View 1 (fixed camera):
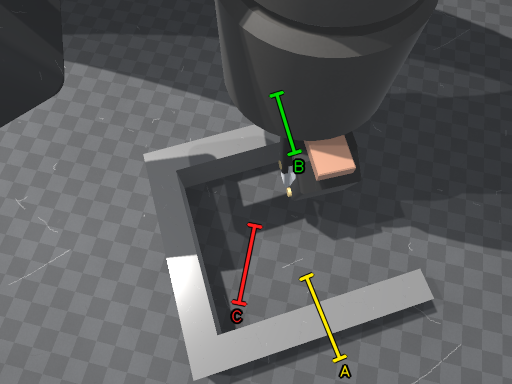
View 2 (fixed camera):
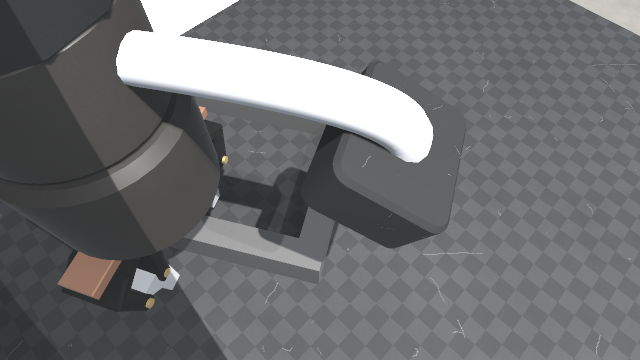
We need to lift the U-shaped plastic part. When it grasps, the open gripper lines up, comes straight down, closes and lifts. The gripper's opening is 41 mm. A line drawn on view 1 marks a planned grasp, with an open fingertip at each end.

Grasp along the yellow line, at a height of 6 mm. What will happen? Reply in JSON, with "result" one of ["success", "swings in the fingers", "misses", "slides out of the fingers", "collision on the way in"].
{"result": "success"}
